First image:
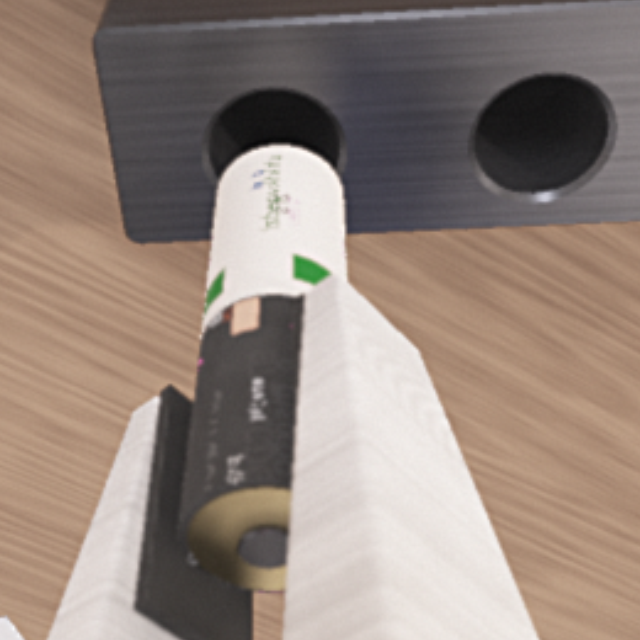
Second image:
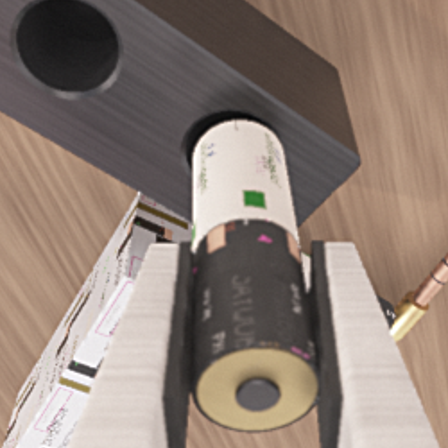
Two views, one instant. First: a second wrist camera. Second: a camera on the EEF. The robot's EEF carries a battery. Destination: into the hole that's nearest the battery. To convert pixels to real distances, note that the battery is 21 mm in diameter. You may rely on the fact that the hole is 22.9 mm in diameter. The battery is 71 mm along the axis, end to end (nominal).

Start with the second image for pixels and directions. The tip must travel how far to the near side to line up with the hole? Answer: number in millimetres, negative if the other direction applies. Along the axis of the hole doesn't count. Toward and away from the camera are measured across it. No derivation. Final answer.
-4
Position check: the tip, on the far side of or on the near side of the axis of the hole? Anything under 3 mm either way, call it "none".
Near side
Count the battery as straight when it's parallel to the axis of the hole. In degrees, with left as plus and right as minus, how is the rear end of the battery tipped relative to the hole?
-2°
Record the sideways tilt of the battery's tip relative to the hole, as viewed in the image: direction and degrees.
Left, 2°
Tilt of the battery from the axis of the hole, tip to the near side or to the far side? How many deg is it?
1° to the far side
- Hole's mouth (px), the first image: (274, 153)
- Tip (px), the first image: (280, 198)
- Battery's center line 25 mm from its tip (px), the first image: (276, 293)
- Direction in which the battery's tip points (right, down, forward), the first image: [0.03, -0.63, 0.78]
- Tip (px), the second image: (238, 159)
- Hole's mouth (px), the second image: (231, 154)
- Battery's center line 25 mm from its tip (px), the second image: (243, 222)
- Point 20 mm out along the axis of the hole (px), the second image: (231, 201)
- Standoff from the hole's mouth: 8 mm
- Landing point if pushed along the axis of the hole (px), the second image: (238, 141)
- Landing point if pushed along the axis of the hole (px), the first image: (279, 173)
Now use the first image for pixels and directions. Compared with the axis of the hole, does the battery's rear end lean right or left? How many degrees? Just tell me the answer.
1° left
